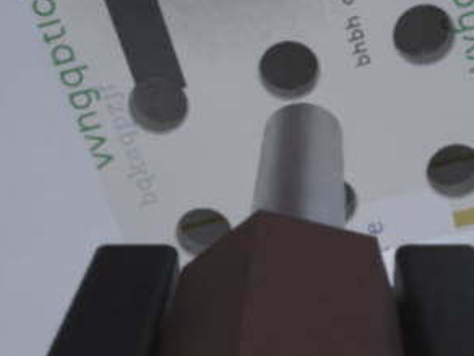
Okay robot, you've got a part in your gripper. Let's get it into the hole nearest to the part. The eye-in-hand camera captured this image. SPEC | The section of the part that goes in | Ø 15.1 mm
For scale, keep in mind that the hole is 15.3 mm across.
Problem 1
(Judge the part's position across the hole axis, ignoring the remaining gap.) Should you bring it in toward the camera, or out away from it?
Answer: Out away from it

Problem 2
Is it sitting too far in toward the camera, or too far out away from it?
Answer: Too far in toward the camera

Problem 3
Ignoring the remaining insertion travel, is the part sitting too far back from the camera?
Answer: No.

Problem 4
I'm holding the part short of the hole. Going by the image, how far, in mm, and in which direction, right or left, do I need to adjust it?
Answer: 2.7 mm, left

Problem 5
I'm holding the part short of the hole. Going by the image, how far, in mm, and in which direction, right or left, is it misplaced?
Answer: 2.7 mm, right

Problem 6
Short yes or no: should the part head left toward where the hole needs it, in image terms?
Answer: Yes

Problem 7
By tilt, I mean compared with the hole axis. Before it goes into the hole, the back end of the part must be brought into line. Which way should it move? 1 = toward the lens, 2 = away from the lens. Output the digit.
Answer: 1

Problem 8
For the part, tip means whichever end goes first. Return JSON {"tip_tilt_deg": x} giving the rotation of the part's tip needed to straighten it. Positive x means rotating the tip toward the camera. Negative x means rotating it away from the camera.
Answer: {"tip_tilt_deg": -11}

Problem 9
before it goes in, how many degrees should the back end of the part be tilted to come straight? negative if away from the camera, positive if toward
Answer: +11°

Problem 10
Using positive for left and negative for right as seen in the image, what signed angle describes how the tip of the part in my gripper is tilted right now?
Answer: -4°
